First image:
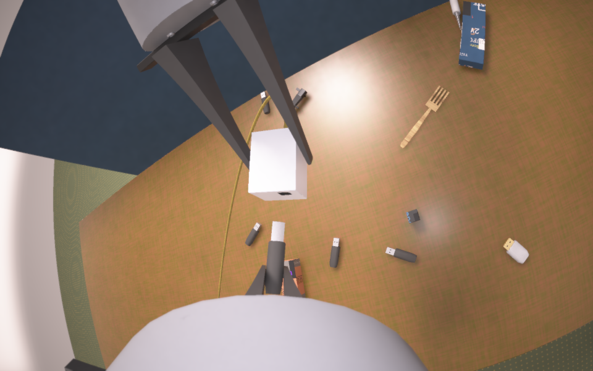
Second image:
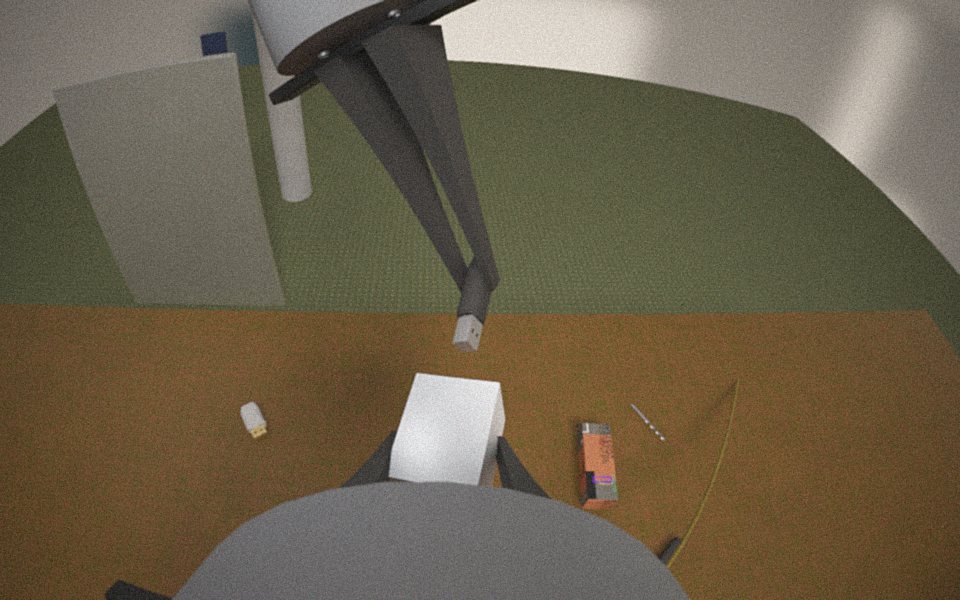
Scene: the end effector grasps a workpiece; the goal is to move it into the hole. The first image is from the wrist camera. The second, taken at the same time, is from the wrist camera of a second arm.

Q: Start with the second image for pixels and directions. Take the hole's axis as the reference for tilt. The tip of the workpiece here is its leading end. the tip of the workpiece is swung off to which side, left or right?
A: right
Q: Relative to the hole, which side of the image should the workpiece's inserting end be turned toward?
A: Left
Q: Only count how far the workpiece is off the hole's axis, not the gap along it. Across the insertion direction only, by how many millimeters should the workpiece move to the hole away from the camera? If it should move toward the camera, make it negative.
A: +2.1 mm
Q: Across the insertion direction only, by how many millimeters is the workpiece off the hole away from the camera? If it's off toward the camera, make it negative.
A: -2.1 mm
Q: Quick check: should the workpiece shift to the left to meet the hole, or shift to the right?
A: It should shift to the left.
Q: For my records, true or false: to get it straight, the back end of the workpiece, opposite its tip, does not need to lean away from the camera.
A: False
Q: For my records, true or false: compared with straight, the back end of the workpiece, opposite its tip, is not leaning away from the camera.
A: True
